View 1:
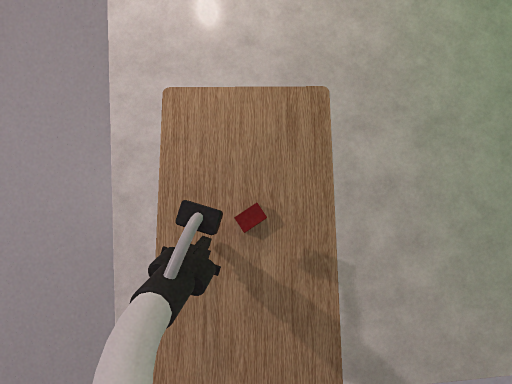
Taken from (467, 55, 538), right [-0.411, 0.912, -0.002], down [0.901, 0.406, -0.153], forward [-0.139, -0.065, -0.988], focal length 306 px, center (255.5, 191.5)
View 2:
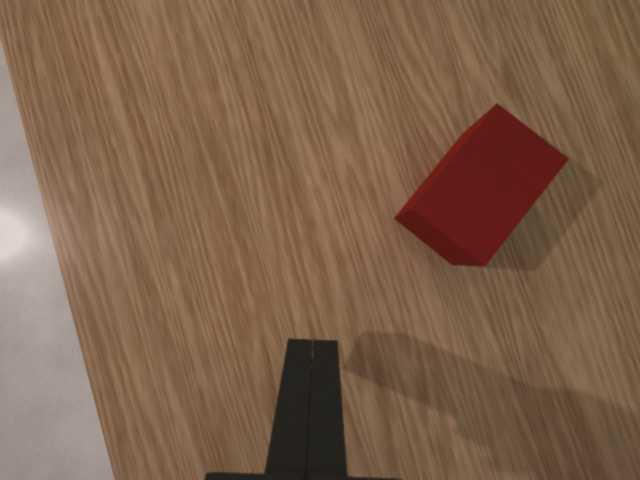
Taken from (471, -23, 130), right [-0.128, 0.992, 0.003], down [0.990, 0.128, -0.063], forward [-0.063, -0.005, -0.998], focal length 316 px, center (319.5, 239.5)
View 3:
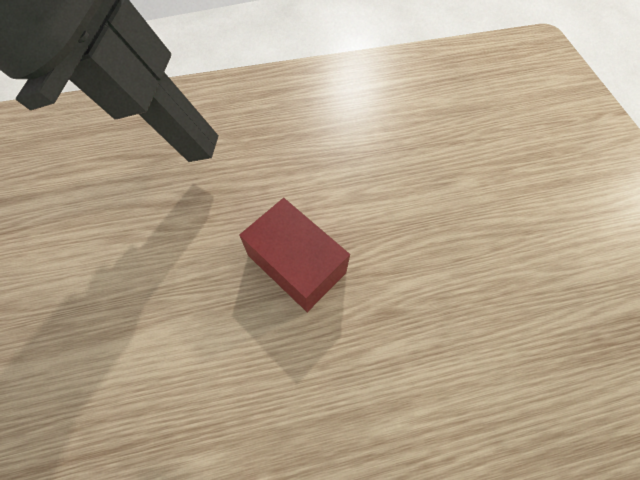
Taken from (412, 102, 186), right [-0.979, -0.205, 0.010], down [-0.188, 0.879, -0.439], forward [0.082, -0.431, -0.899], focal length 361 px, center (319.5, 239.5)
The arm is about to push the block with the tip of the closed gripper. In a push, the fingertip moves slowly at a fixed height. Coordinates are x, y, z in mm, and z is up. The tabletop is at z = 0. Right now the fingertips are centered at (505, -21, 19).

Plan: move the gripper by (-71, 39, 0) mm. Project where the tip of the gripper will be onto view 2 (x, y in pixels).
(447, 173)

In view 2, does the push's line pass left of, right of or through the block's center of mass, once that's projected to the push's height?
Left of it

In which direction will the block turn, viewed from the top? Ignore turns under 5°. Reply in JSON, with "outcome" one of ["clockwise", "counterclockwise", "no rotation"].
{"outcome": "clockwise"}

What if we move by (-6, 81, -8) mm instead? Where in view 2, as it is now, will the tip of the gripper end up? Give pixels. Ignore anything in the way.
(532, 365)
